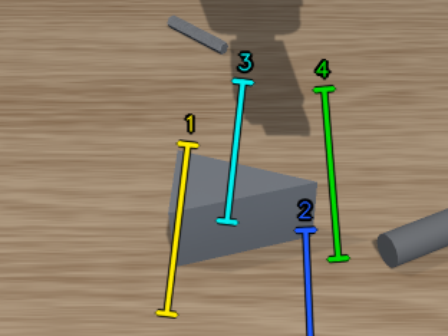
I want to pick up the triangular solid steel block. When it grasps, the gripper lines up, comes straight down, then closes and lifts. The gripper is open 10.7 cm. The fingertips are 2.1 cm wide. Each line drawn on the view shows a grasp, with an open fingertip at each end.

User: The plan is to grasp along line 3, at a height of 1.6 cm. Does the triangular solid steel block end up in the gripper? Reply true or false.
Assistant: false
